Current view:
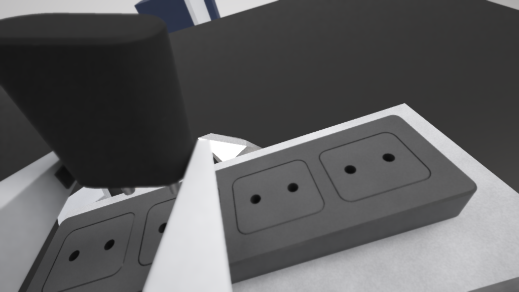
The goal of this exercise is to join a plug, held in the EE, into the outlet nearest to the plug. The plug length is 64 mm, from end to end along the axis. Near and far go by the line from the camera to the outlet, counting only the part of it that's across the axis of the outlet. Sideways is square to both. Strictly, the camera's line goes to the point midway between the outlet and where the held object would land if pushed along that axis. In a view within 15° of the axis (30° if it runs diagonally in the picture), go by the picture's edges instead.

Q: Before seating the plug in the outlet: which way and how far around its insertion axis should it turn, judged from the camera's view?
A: counterclockwise 8.3°
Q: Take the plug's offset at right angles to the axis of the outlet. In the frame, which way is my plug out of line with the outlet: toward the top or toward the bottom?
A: top
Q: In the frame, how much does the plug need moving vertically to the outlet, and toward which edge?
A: 1 mm, toward the bottom edge
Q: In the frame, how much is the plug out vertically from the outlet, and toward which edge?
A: 1 mm, toward the top edge
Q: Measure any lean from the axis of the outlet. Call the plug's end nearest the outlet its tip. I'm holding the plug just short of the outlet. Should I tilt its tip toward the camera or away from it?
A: Toward the camera.
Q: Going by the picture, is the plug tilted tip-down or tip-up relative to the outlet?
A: tip-down
